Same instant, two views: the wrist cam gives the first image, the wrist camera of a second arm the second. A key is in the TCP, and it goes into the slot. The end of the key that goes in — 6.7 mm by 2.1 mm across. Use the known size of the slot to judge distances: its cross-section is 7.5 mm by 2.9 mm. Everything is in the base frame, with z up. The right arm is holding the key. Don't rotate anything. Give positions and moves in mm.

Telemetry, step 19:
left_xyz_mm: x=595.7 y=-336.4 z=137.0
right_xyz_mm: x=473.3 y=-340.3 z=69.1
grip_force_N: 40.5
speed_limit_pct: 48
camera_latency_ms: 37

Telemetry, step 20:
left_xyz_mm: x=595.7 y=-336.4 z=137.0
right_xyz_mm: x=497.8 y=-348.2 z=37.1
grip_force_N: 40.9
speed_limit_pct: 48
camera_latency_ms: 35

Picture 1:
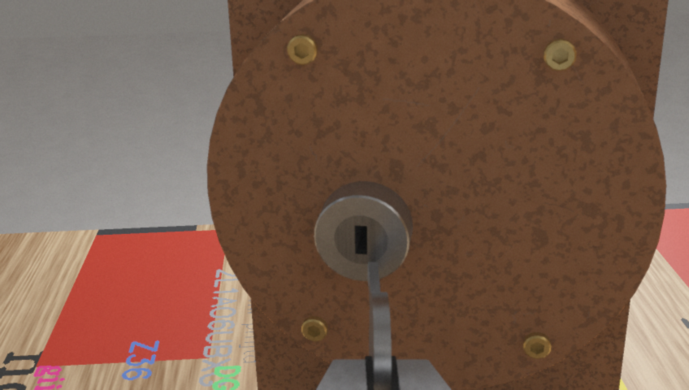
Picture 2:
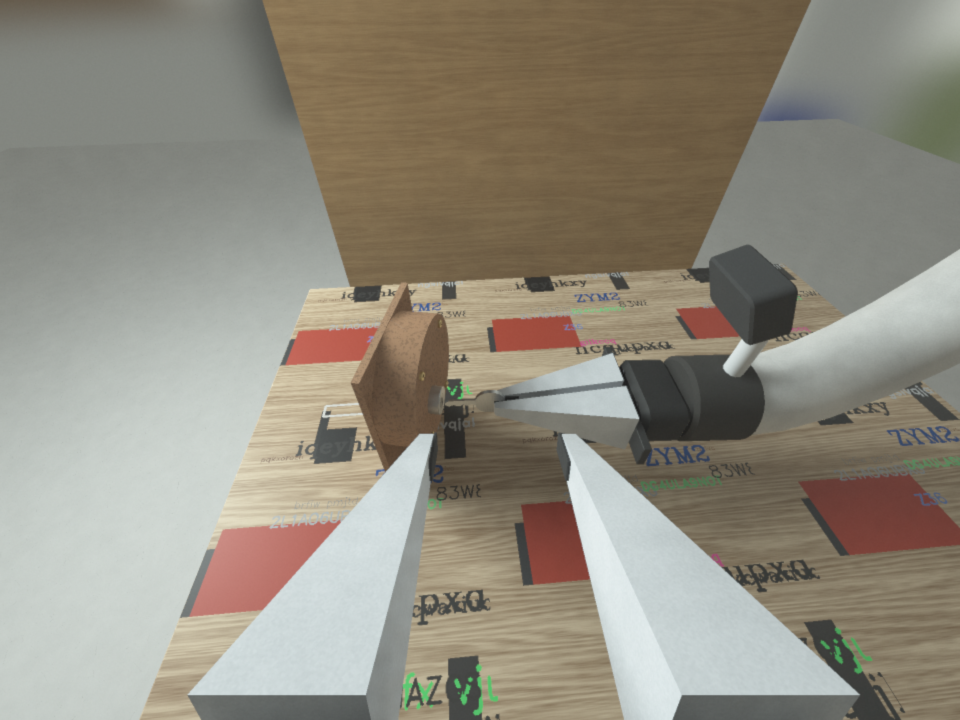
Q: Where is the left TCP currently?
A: x=595.7 y=-336.4 z=137.0

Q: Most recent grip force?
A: 40.9 N

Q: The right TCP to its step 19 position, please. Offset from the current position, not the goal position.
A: x=-24.5 y=7.9 z=32.0

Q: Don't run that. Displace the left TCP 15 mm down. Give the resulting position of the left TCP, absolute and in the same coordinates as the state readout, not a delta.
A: x=595.7 y=-336.4 z=122.0
